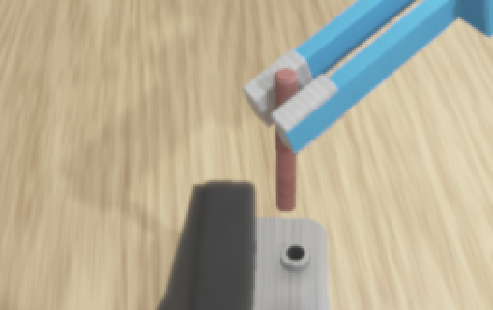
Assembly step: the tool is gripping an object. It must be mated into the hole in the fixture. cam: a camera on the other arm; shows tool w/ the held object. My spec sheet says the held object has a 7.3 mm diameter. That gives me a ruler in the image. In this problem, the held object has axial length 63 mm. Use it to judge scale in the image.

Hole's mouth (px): [295, 252]
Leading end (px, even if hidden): [285, 206]
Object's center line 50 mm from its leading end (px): [285, 106]
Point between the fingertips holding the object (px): [268, 121]
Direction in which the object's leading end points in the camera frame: [0.01, 0.71, 0.70]
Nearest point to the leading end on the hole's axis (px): [295, 201]
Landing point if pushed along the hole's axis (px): [286, 257]
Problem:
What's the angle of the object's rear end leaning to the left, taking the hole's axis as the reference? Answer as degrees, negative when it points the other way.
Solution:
-1
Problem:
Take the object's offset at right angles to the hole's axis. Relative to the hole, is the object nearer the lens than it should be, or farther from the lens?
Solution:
Nearer
